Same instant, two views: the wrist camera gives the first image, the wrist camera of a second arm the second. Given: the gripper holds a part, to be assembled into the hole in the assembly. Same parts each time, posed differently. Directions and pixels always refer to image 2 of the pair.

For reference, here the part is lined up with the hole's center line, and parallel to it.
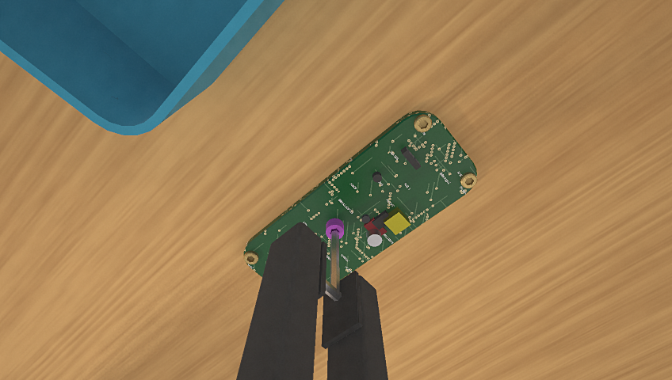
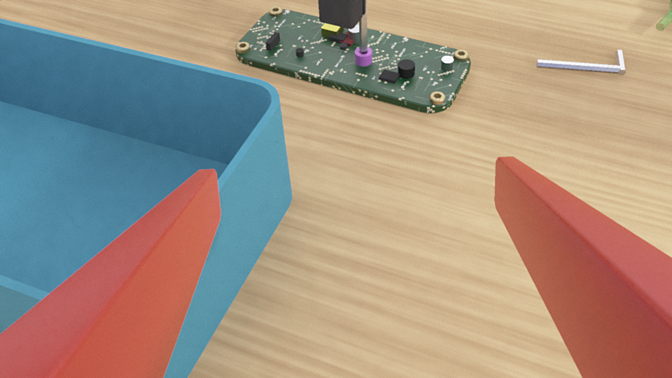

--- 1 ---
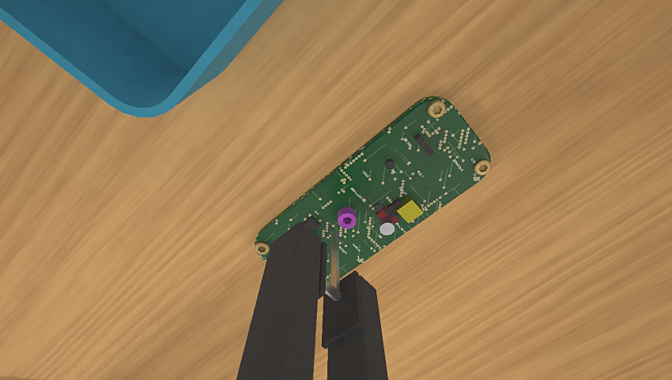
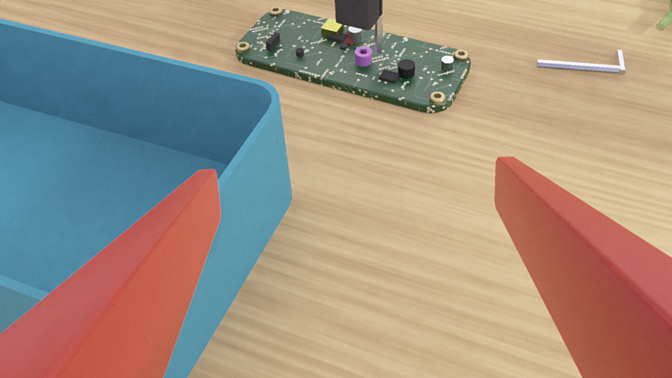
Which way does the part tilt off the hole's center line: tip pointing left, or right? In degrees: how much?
0°

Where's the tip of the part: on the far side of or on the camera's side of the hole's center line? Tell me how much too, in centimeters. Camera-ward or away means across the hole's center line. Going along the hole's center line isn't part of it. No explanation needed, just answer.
Camera's side, 0.25 cm

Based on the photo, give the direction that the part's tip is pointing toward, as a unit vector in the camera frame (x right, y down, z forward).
[0.04, 0.67, 0.74]

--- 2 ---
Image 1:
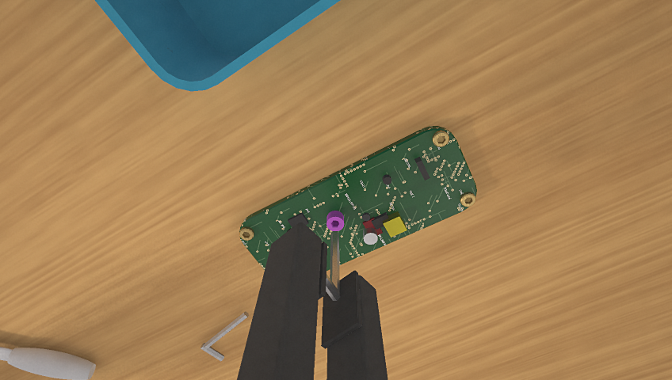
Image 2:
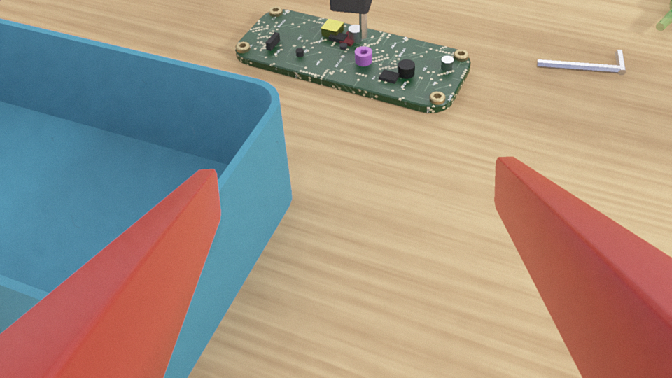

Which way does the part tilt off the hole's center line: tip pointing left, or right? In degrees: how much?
0°

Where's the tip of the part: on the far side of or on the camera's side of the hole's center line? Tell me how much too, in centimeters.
0.00 cm

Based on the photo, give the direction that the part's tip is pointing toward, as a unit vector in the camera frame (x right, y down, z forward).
[0.04, 0.67, 0.74]
